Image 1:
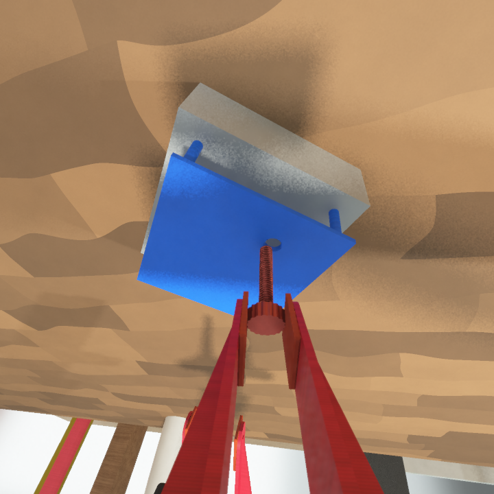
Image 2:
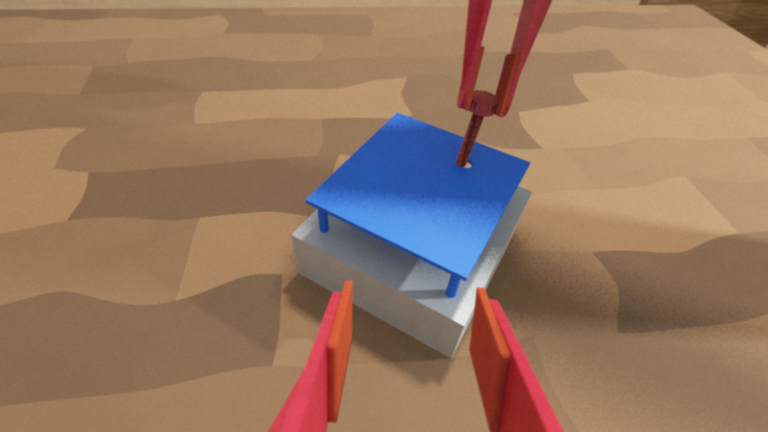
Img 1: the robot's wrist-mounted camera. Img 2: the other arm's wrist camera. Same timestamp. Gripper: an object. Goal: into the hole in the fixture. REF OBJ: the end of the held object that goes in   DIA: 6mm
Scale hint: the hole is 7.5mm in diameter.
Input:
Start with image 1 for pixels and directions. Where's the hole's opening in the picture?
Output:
(273, 245)
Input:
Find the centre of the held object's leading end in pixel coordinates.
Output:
(266, 249)
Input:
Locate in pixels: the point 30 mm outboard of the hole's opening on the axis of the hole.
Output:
(266, 298)
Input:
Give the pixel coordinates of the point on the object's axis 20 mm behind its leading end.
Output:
(266, 282)
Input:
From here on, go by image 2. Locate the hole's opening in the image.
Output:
(465, 162)
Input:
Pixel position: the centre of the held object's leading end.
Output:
(460, 164)
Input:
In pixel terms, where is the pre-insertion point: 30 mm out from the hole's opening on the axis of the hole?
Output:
(477, 115)
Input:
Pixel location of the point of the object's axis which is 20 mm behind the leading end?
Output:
(471, 133)
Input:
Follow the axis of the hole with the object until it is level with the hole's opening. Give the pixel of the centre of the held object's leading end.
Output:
(460, 165)
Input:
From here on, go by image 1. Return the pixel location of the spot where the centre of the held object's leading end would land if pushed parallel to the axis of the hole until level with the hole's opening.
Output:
(266, 248)
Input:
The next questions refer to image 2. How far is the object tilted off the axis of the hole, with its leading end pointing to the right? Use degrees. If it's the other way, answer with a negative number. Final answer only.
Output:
-5
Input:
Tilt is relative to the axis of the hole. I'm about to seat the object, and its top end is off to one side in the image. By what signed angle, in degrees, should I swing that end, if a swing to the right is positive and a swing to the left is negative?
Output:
-5°
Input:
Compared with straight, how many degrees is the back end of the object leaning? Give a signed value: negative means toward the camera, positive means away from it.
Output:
+3°
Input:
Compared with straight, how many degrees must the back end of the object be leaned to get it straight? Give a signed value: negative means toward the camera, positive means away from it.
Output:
-3°
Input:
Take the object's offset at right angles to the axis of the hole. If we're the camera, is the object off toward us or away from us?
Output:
toward us
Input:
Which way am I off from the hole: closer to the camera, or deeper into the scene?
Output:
Closer to the camera.
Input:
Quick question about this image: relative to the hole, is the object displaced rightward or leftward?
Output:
It's displaced leftward.
